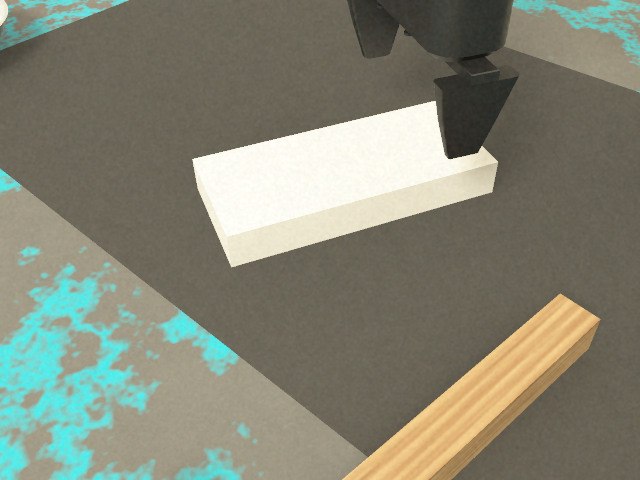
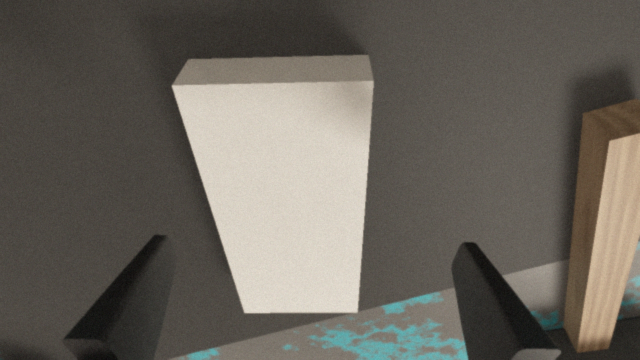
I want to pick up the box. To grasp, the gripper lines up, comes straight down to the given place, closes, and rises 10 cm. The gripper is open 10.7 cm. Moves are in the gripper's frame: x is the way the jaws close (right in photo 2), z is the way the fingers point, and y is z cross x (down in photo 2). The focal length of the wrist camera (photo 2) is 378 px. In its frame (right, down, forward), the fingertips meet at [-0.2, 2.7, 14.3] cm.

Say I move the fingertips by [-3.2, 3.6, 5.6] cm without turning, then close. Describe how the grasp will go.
A finger hits the box on the way in.

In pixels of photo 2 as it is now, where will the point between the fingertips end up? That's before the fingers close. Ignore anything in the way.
[257, 209]

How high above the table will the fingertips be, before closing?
1.0 cm
